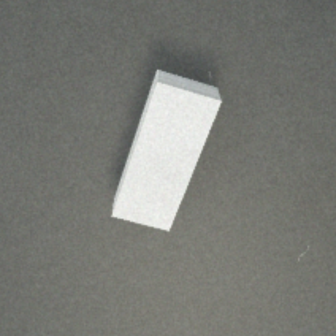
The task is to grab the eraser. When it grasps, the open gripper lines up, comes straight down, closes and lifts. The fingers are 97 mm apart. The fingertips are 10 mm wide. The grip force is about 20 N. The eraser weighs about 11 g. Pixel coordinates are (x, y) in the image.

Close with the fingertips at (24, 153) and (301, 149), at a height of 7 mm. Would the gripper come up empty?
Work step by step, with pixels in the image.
Way in: clear.
The fingers overlap it by 4 mm from their tips.
Width at the pads: 25 mm
Once gripped, the pads press on it about 10° from head-on.
Weight: about 11 g
Center of mass: (163, 153), 2 mm horizontally from the middle of where it's gripped
The pads can hold that.
Answer: No
